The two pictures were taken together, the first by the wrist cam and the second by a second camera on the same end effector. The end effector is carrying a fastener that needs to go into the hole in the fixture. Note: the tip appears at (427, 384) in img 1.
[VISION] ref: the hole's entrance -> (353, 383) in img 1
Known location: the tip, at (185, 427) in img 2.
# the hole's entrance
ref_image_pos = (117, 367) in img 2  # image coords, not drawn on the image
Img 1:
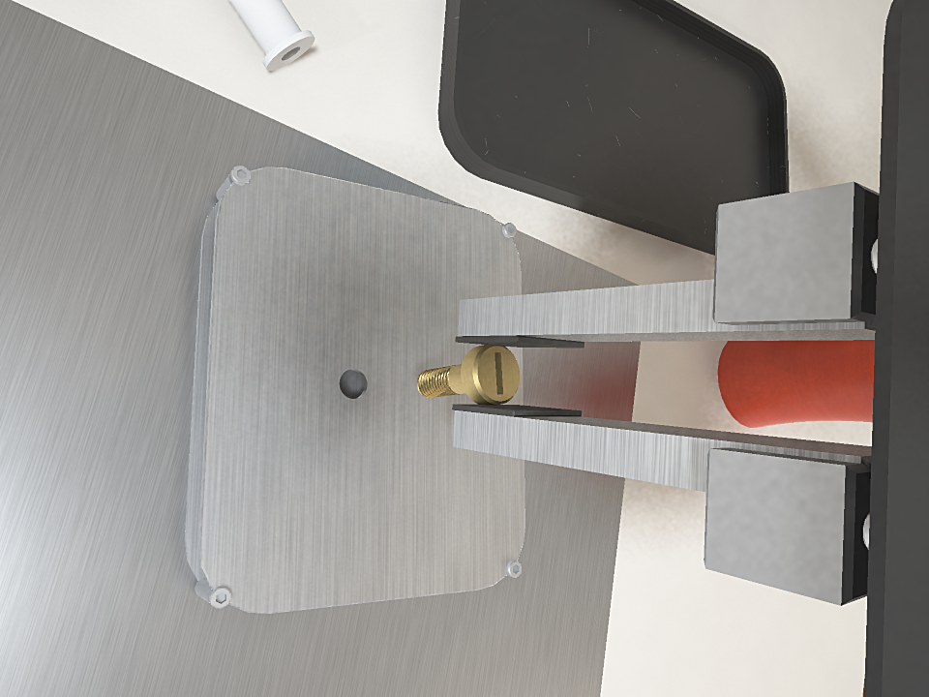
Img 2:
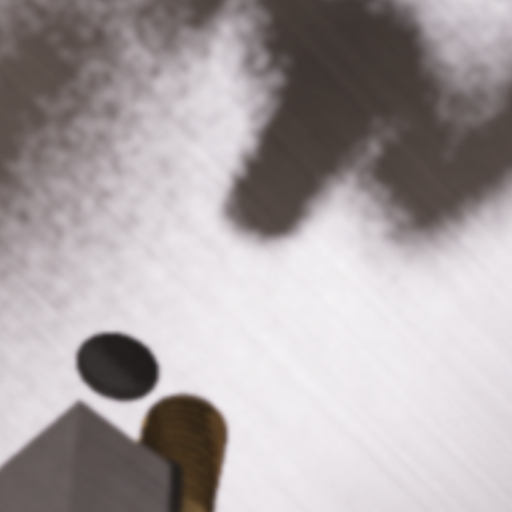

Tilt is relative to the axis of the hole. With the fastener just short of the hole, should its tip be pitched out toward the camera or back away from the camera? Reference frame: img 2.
Out toward the camera
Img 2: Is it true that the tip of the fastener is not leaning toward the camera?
Yes
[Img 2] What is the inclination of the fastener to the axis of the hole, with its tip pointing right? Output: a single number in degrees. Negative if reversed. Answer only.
-3
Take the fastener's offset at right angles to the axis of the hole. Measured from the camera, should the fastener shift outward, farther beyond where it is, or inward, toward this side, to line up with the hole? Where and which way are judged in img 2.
Outward
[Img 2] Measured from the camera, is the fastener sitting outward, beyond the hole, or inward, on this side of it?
Inward
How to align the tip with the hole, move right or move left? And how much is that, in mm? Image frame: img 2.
left, 8 mm
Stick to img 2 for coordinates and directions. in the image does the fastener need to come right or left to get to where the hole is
left
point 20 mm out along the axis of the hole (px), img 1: (382, 376)
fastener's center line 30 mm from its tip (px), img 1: (497, 373)
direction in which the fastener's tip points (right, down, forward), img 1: [-0.61, 0.12, 0.78]
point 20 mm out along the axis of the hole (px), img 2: (68, 496)
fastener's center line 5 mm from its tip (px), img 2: (178, 460)
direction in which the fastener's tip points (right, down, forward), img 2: [0.14, -0.57, 0.81]
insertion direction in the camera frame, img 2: [0.21, -0.62, 0.75]
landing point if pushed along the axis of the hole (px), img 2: (226, 304)
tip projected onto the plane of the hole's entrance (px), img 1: (396, 390)
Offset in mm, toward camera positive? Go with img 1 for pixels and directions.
-13 mm
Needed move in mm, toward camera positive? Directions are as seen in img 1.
13 mm
